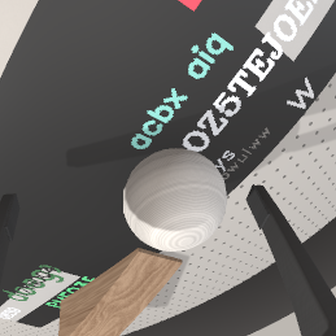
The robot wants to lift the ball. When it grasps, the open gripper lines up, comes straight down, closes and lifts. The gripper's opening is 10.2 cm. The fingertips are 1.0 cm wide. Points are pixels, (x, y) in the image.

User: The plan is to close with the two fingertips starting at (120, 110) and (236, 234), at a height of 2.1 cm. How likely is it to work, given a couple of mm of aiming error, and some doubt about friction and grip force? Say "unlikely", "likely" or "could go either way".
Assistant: likely
